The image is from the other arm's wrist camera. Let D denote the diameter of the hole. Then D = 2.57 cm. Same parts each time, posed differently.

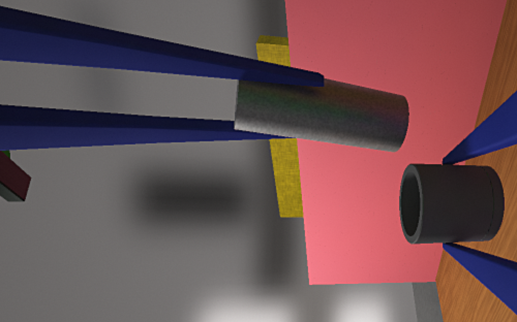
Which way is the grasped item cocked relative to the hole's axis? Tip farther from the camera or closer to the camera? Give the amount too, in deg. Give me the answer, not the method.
farther, 8°
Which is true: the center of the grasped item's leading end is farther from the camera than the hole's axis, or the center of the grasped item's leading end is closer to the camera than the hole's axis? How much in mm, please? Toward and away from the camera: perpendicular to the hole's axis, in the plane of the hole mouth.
farther, 13.3 mm
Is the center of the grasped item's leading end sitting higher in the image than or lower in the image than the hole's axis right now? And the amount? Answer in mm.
higher, 31.7 mm
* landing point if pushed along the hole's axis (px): (402, 124)

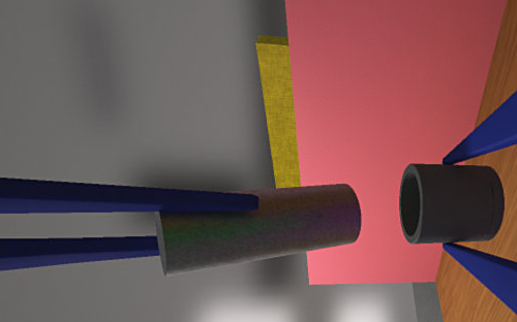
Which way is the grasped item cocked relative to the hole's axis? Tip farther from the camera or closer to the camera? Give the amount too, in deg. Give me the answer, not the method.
farther, 18°
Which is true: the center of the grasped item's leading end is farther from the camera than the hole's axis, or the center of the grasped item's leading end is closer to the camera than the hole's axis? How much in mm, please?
farther, 4.2 mm
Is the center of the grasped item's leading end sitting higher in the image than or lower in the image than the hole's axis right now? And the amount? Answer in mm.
lower, 3.6 mm
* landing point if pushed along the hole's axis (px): (406, 212)

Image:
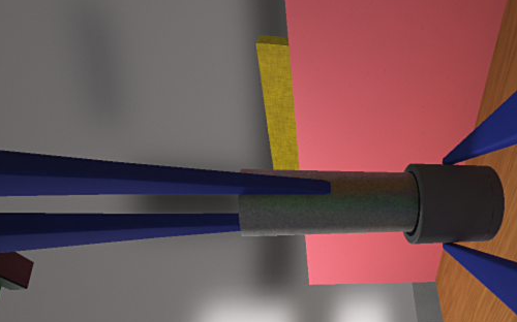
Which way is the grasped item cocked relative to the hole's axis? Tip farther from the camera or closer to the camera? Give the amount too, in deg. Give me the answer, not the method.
0°
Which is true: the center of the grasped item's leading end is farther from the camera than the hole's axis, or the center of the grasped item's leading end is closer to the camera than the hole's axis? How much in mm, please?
farther, 0.4 mm
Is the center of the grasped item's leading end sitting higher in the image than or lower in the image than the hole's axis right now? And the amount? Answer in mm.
higher, 0.7 mm
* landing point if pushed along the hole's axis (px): (409, 202)

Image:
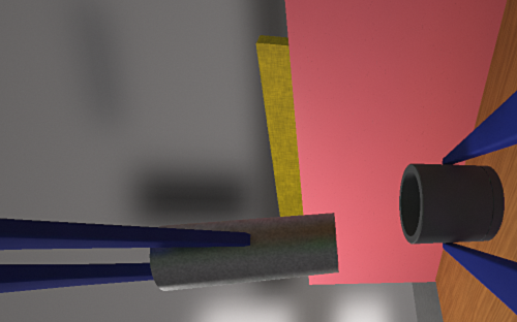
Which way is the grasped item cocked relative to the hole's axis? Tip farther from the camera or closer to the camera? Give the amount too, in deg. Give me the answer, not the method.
closer, 7°
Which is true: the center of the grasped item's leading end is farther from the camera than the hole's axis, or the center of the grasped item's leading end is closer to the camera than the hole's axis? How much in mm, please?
farther, 8.2 mm
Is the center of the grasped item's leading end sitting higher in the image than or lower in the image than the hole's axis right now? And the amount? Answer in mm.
lower, 14.5 mm
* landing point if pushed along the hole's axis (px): (404, 240)

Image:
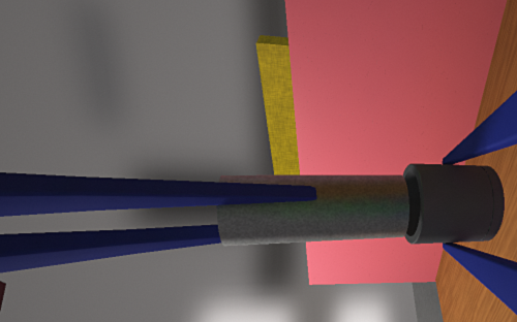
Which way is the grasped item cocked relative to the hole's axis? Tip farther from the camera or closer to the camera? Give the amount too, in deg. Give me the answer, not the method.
closer, 2°
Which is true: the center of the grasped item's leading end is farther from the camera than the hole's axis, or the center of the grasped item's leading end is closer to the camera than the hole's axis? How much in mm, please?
closer, 6.2 mm
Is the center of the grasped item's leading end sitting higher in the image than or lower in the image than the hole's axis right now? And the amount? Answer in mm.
lower, 0.9 mm
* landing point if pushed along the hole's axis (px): (414, 206)

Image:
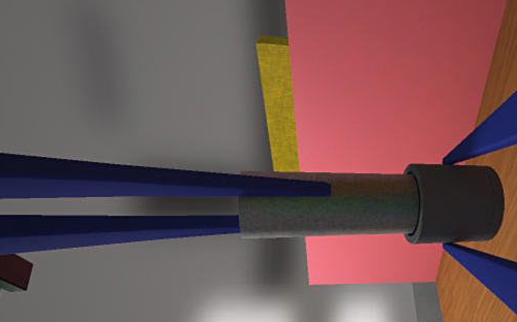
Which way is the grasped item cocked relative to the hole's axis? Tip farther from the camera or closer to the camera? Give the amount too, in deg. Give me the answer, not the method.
0°
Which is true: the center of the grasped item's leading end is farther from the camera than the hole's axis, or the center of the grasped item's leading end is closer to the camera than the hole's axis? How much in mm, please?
0.0 mm
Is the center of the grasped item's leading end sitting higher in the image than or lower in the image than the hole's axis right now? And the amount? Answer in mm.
0.0 mm
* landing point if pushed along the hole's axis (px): (409, 203)

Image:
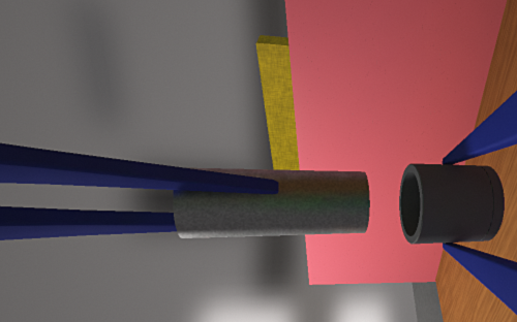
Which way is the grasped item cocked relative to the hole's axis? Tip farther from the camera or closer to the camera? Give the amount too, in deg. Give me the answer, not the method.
0°
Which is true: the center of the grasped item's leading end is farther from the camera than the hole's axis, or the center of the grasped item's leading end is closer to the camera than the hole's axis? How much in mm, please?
farther, 0.3 mm
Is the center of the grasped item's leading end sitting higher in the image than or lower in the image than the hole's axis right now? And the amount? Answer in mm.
higher, 0.7 mm
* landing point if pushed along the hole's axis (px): (409, 202)

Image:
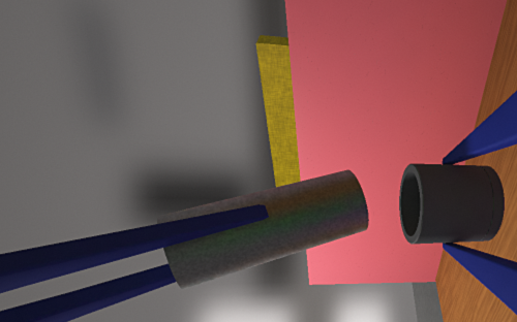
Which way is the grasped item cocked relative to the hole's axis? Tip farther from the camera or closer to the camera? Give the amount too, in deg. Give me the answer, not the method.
farther, 8°
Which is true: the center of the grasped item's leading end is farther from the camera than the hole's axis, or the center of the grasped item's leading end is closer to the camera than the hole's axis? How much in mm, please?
closer, 2.7 mm
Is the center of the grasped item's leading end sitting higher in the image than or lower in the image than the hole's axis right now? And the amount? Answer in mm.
higher, 1.3 mm
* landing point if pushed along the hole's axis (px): (411, 200)
